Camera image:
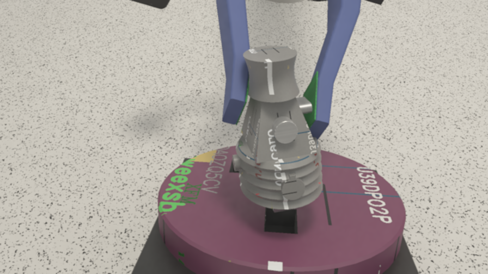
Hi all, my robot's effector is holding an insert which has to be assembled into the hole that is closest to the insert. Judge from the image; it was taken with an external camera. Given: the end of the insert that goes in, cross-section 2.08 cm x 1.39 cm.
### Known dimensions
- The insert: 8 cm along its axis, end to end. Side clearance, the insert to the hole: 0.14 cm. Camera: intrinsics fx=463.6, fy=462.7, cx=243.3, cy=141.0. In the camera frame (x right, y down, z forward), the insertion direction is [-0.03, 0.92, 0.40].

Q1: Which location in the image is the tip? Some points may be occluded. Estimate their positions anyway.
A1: x=282, y=201

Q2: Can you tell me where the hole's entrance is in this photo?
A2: x=280, y=219

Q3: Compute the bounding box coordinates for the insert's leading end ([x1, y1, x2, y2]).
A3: [266, 190, 299, 212]

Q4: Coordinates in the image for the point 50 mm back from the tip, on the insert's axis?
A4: x=274, y=113

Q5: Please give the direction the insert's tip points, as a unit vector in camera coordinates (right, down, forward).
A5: [0.10, 0.92, 0.38]

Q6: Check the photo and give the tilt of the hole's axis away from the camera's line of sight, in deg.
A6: 57°

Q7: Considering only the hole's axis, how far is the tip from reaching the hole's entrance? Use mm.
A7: 9 mm

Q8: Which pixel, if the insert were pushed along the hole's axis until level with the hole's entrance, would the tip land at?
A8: x=280, y=215

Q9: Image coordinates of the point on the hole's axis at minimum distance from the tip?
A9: x=282, y=205

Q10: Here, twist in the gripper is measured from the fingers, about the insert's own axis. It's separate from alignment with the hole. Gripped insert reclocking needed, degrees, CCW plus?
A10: -8°

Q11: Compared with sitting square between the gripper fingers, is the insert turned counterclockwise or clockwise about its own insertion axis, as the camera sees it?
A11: Counterclockwise

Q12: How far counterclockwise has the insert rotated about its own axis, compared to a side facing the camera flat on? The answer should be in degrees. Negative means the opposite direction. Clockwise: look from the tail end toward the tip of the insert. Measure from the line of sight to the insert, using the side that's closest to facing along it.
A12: 12

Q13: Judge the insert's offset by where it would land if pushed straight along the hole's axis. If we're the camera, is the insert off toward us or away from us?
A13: away from us

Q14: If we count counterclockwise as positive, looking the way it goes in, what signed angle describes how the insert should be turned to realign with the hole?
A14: -15°

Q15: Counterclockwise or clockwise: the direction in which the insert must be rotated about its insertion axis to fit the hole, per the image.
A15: clockwise

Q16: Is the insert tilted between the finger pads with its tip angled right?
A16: yes

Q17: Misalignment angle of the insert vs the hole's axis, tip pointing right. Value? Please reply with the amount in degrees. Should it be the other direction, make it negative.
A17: 8

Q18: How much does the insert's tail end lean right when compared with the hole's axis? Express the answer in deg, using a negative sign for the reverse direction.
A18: -8
